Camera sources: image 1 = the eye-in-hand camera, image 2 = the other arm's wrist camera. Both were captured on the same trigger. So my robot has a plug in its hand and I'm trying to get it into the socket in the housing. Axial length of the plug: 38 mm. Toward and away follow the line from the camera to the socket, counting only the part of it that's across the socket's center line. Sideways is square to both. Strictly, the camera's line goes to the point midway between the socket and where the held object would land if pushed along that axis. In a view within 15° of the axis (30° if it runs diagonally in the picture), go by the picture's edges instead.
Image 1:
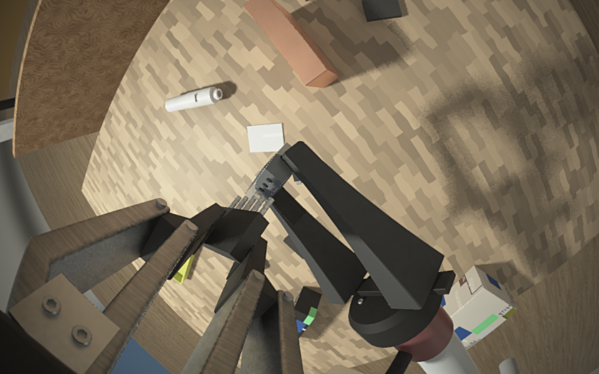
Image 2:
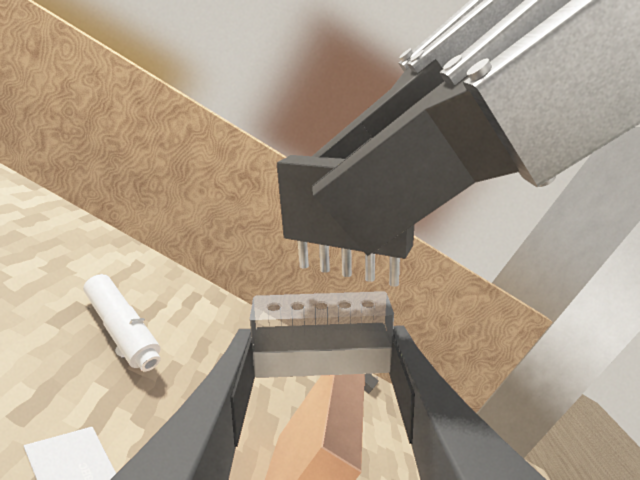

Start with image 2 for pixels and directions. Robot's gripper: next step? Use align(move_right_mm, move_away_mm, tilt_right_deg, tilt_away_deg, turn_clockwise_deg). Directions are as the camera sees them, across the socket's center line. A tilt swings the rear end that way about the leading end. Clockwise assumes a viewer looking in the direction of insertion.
align(-8.6, -1.2, 2, 3, -28)
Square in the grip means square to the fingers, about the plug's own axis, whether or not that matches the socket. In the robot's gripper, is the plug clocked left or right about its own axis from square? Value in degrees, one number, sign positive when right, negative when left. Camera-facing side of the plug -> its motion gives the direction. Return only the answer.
-28
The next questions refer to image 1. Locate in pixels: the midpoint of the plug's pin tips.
(254, 197)
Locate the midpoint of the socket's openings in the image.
(261, 190)
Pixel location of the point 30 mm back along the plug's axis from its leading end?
(223, 239)
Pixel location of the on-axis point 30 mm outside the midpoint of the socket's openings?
(232, 225)
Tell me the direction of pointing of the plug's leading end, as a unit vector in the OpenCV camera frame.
[0.49, -0.73, 0.48]
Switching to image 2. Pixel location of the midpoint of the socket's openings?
(321, 304)
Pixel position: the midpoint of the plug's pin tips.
(347, 274)
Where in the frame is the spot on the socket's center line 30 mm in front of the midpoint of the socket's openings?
(320, 222)
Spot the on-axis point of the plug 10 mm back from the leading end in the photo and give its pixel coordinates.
(346, 247)
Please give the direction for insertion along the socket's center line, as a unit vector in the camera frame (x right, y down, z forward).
[0.01, 0.92, 0.39]
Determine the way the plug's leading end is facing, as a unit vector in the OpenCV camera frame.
[0.05, 0.90, 0.44]
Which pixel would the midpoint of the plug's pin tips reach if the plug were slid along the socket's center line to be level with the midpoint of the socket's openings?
(346, 303)
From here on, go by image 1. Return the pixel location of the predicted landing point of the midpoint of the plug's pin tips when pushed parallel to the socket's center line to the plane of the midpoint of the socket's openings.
(265, 184)
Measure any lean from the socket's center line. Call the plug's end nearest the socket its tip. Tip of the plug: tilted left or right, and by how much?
Left by 3°
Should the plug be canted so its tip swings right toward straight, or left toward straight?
Right
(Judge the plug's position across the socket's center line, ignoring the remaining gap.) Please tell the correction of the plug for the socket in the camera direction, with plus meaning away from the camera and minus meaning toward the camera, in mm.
+8.7 mm
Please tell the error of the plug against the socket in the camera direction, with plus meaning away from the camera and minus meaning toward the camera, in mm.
-8.7 mm
